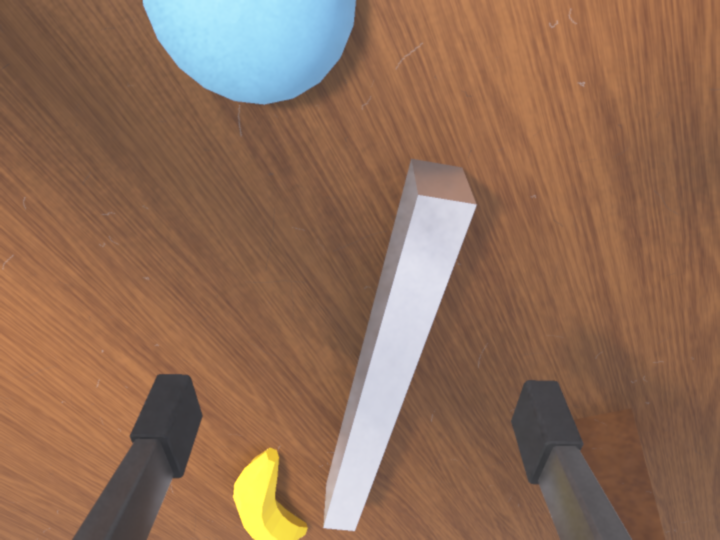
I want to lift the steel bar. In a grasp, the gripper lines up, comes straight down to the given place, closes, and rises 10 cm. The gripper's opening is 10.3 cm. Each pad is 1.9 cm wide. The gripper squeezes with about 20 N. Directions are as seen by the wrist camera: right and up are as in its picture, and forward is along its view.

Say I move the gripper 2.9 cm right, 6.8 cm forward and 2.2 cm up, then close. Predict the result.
It swings in the fingers, since they grip too far from its center of mass.

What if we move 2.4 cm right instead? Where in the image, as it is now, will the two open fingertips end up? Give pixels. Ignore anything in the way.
(270, 396) and (589, 401)

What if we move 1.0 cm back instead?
(186, 404) and (527, 410)

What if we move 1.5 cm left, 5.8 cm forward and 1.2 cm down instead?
(208, 388) and (439, 392)
